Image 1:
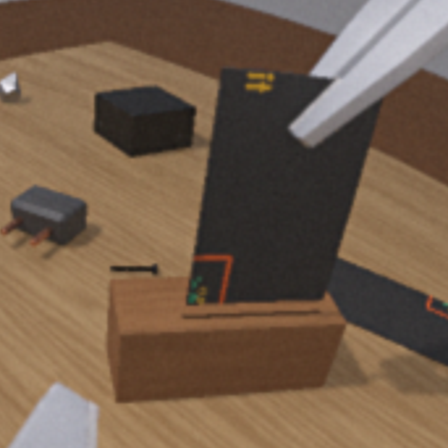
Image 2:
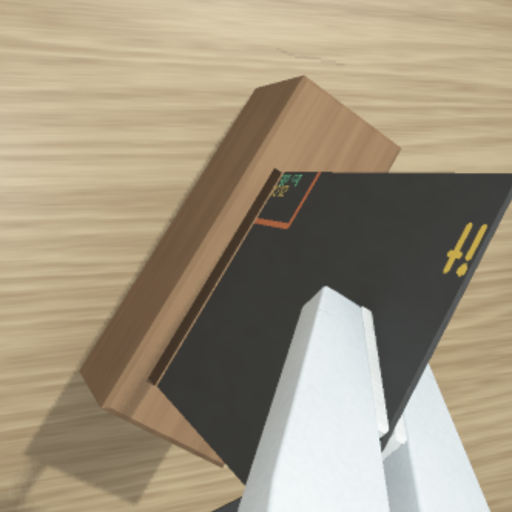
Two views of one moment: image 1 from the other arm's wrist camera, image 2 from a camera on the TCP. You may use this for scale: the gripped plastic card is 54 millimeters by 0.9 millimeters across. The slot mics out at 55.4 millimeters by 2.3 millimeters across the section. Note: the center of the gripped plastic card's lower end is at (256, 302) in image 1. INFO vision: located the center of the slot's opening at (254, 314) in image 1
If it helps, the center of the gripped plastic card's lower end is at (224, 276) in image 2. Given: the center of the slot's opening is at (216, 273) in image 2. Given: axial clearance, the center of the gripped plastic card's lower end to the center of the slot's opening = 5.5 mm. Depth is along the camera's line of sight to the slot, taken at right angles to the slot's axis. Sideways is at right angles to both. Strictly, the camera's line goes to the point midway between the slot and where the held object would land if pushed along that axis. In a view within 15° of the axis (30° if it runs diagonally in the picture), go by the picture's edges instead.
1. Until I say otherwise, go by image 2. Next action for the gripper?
It's lined up and straight, so guide it straight in.
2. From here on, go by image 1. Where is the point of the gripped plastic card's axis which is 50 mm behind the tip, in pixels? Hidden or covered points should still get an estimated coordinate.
(285, 180)
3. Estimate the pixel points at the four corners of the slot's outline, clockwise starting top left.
(181, 315), (319, 309), (321, 313), (182, 319)
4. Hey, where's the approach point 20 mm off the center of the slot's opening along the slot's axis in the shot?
(264, 270)
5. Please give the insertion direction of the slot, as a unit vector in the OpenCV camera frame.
[-0.10, 0.74, 0.67]
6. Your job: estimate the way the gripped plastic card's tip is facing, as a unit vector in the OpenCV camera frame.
[-0.10, 0.73, 0.67]
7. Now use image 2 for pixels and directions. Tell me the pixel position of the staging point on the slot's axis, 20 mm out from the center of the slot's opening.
(244, 284)
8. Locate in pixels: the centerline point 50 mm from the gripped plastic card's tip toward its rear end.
(313, 312)
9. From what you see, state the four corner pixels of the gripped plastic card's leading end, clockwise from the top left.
(281, 176), (284, 179), (163, 382), (159, 380)
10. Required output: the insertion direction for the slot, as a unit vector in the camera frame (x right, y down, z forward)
[-0.44, 0.00, 0.90]
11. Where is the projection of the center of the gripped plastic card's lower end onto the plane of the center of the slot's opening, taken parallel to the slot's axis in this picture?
(216, 273)
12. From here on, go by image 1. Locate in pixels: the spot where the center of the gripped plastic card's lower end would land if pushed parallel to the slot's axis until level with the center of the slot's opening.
(254, 314)
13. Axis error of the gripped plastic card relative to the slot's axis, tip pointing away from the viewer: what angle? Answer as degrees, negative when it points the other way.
0.3
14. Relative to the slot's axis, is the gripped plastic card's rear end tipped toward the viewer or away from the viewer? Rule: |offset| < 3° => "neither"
neither
